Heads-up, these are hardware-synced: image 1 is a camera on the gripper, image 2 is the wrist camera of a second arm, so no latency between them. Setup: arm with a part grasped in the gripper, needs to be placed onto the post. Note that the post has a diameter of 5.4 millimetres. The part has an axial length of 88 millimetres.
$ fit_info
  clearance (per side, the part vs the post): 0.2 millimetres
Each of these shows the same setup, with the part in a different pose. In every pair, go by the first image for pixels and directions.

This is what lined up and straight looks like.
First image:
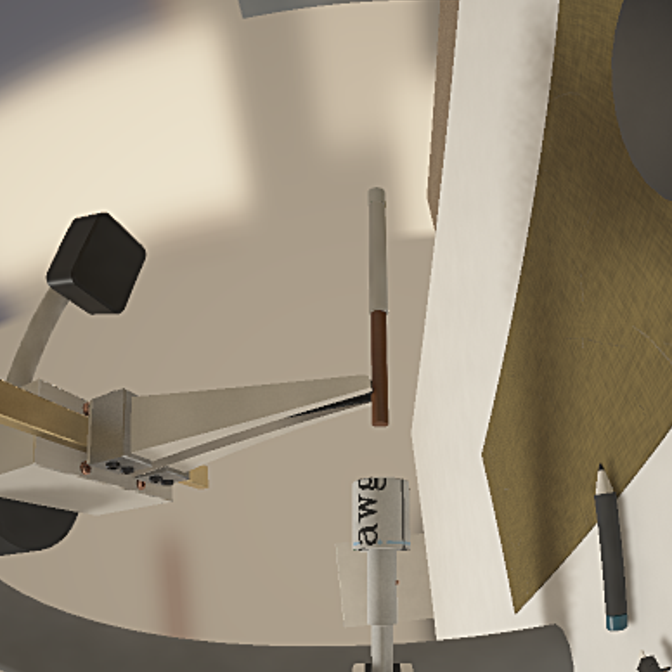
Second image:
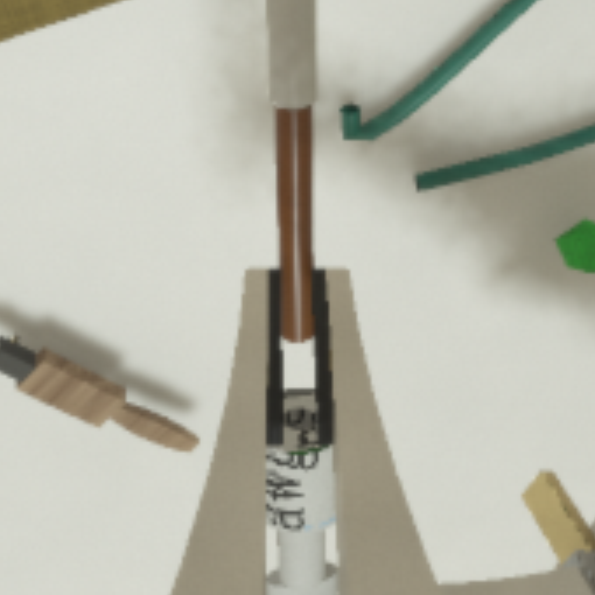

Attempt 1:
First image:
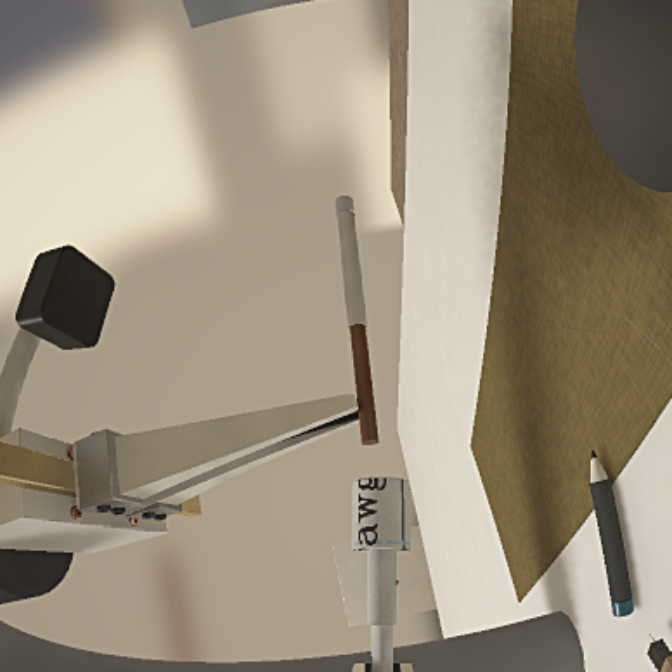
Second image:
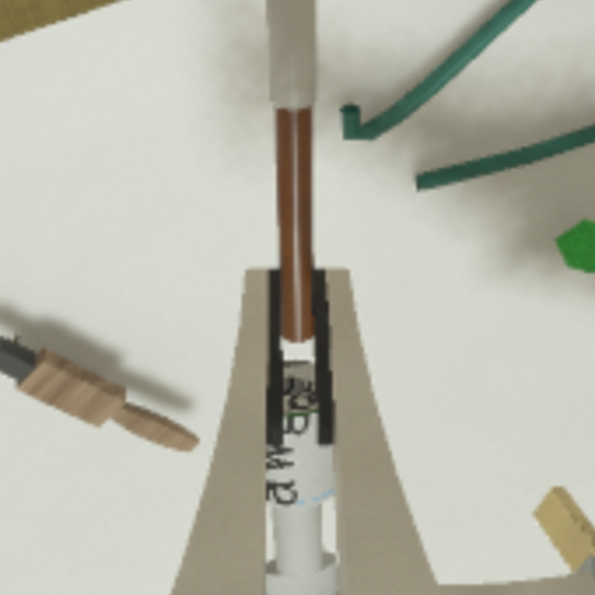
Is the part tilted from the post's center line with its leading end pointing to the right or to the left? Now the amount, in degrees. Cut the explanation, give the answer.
Right, 6 degrees
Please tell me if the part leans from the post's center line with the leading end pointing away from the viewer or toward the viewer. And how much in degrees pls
Away, 1 degree
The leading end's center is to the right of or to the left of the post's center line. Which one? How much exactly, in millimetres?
Right, 2 mm
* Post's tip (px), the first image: [370, 442]

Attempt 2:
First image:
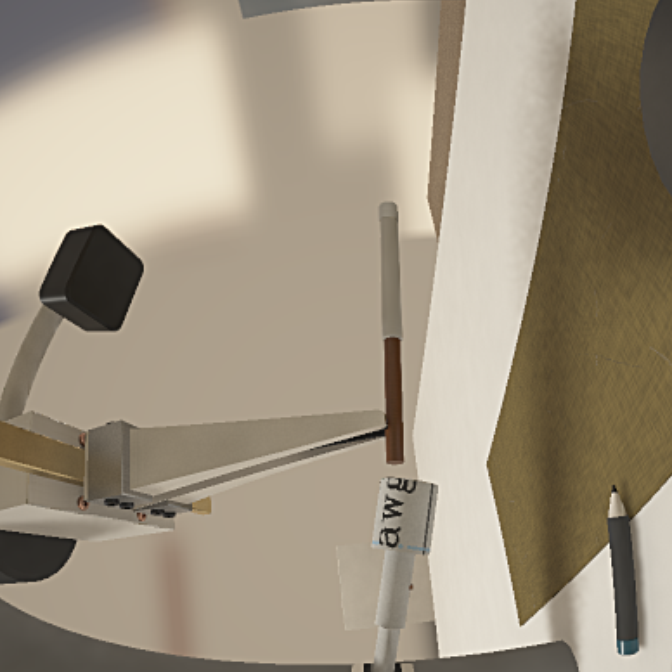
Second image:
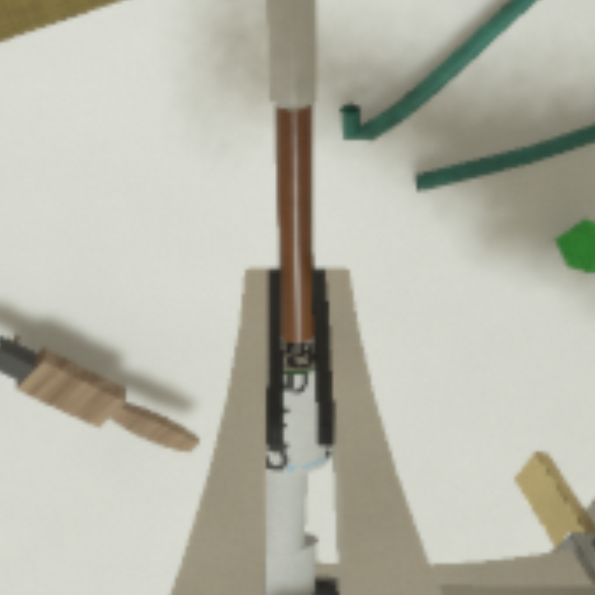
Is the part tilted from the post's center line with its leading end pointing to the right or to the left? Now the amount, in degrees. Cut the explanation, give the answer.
Right, 9 degrees
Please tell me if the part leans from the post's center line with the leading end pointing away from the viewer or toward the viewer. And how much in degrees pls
Toward, 4 degrees
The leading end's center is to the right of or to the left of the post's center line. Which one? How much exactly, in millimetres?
Right, 4 mm
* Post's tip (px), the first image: [395, 462]
